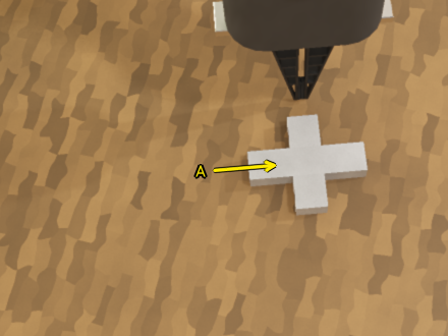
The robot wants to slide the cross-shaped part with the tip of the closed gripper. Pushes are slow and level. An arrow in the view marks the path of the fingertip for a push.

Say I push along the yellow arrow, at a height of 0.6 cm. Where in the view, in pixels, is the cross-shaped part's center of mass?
(306, 164)

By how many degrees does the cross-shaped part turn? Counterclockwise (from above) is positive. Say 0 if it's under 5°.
0
